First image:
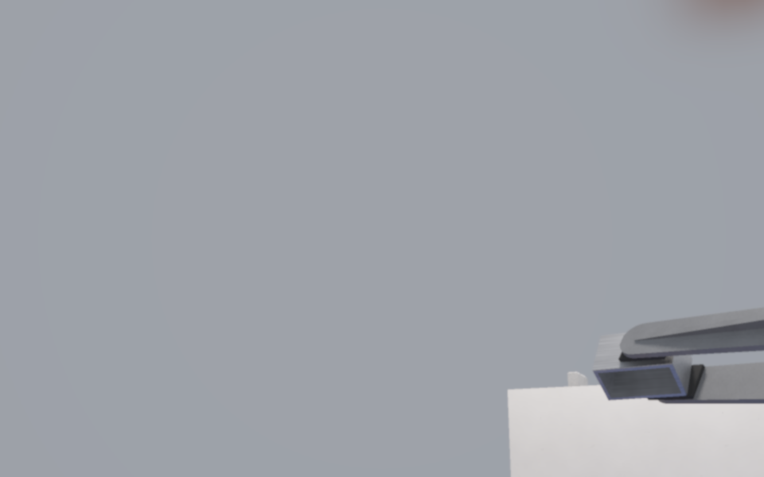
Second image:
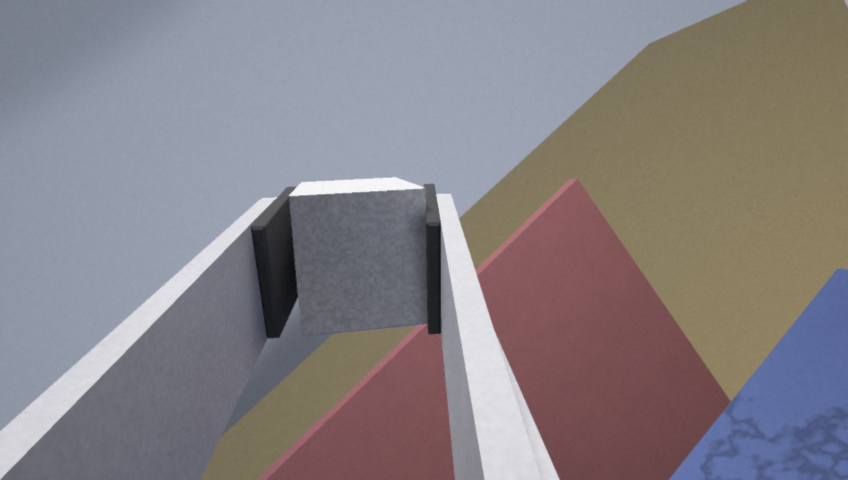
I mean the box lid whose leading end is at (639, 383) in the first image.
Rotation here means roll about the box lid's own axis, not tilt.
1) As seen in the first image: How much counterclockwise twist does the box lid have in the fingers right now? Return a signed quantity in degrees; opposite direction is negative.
-10
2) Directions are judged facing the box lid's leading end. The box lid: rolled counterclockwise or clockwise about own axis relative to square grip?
Clockwise
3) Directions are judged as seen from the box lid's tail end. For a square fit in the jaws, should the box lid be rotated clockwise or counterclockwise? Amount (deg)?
10° clockwise
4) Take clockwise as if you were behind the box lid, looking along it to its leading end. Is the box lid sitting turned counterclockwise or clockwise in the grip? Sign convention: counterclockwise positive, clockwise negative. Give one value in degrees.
10
